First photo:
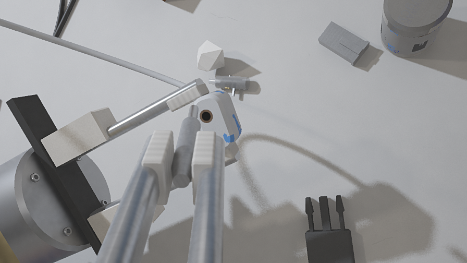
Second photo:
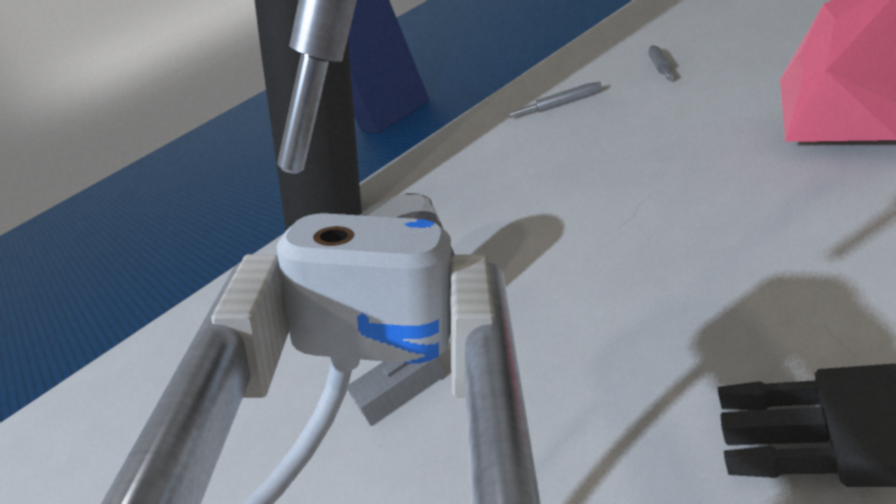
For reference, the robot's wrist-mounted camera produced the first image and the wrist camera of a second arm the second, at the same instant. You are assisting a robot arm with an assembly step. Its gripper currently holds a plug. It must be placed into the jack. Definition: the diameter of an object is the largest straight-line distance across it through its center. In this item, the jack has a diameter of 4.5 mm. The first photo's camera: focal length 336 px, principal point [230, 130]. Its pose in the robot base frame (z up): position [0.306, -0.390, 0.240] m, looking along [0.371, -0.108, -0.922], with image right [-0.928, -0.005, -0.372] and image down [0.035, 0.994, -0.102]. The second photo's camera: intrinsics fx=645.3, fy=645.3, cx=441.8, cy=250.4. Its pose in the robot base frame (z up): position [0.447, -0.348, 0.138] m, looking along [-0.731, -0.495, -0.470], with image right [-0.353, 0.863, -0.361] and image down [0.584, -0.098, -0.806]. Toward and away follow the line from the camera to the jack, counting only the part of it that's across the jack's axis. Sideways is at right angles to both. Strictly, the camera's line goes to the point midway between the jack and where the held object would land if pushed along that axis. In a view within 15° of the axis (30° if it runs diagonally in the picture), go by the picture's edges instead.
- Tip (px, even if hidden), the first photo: [194, 108]
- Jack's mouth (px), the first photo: [206, 116]
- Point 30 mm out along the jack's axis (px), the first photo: [184, 130]
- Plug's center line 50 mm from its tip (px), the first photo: [183, 168]
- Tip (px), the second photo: [289, 169]
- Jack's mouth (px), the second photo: [333, 235]
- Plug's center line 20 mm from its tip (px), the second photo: [319, 38]
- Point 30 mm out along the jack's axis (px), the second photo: [314, 44]
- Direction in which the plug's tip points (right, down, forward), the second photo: [-0.30, 0.88, 0.37]
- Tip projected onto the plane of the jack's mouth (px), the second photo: [298, 233]
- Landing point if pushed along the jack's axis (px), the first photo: [201, 104]

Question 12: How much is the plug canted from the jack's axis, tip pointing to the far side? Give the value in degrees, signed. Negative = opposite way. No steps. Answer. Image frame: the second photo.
-3

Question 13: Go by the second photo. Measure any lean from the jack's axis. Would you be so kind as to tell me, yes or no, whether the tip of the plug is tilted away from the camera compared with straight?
No

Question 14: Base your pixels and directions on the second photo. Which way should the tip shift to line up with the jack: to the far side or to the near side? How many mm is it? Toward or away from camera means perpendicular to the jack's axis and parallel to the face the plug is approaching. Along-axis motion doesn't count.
Near side, 2.0 mm

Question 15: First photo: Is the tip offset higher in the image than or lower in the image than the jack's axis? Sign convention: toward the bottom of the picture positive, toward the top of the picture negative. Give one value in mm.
-5.8

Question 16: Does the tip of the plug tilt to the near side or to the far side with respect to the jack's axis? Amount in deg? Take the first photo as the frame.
Far side, 6°

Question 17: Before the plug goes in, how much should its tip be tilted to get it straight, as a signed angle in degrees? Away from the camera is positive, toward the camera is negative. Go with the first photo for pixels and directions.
-6°
